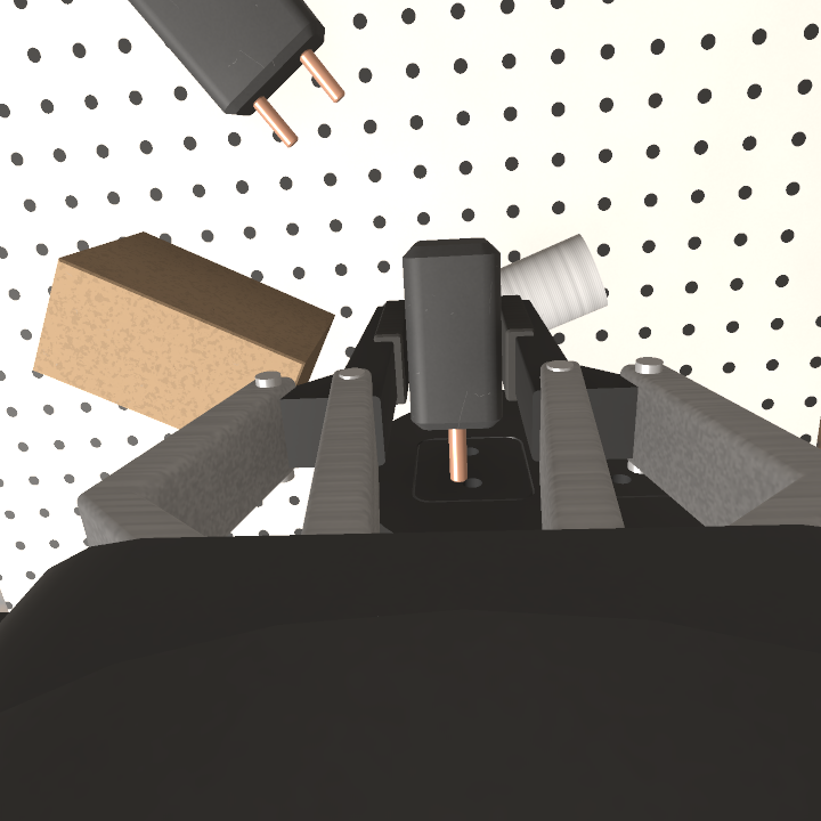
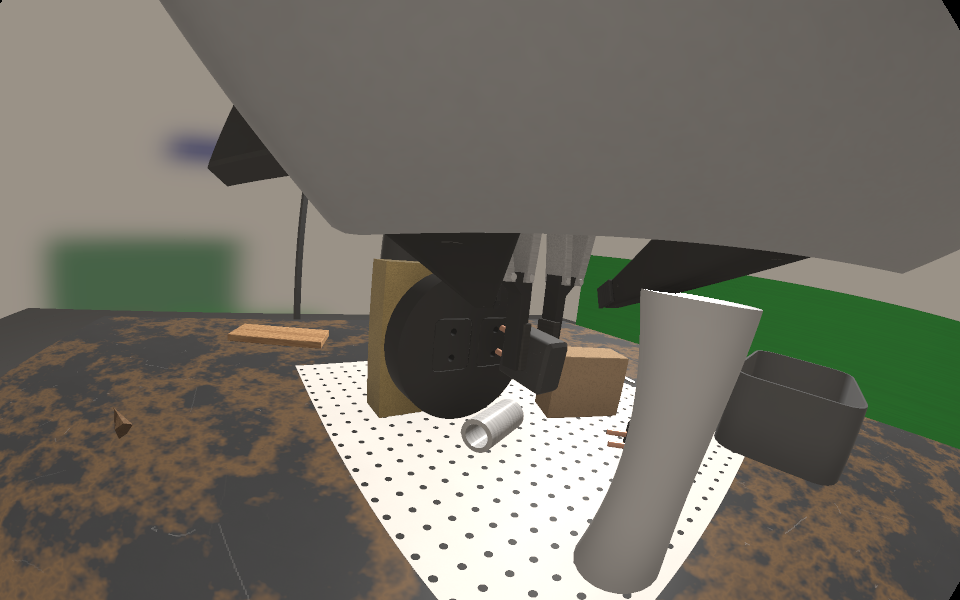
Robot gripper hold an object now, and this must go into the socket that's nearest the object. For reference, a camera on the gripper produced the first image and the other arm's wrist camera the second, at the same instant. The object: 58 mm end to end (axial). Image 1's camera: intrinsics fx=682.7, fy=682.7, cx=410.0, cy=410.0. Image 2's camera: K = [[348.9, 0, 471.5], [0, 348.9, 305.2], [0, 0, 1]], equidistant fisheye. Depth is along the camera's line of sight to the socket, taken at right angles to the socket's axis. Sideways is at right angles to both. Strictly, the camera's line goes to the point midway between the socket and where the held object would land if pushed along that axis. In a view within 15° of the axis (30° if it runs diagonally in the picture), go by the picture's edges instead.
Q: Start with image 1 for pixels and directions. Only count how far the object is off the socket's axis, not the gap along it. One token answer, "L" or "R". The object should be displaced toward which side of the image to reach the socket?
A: R

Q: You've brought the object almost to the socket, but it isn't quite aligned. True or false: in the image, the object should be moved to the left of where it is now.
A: False

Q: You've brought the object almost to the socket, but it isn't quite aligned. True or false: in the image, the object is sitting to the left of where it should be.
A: True

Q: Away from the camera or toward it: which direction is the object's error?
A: Toward the camera.

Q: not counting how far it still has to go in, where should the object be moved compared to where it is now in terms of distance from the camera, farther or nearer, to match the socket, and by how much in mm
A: farther, 2.2 mm

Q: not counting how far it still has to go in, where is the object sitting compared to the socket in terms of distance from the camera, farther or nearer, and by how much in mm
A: nearer, 2.2 mm

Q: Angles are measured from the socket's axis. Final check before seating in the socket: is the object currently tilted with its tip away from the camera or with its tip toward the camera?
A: It is tilted with its tip 5° toward the camera.
